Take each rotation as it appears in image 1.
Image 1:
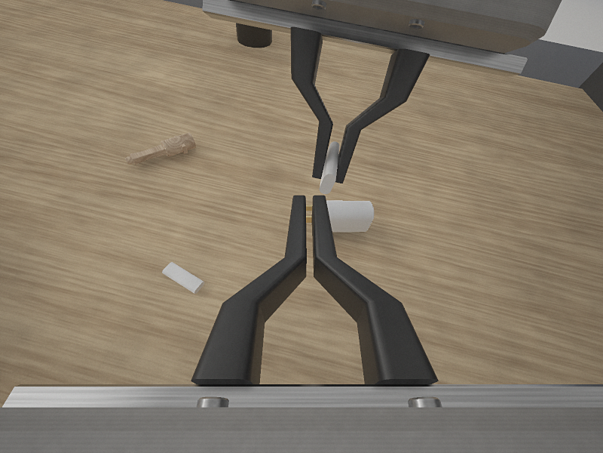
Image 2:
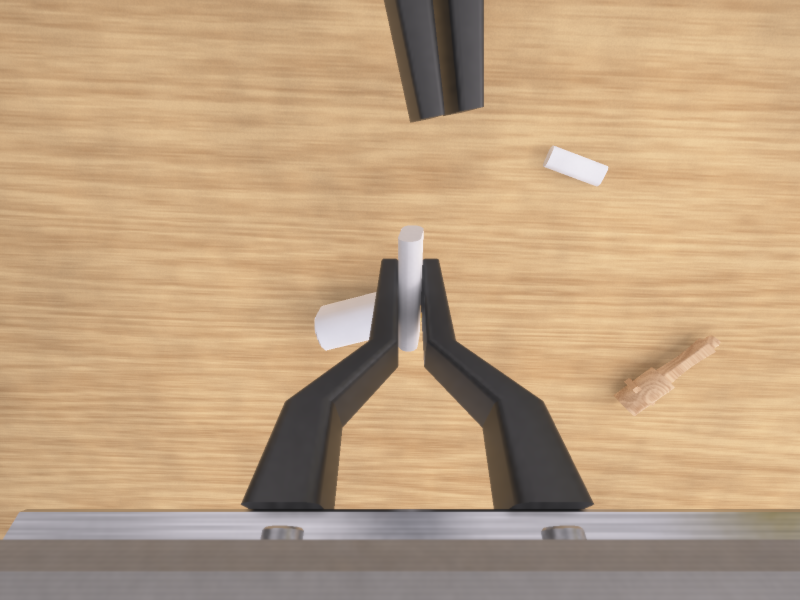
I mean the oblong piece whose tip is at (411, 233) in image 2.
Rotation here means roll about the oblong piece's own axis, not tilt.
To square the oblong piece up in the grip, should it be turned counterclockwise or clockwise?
counterclockwise
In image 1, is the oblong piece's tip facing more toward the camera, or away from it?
toward
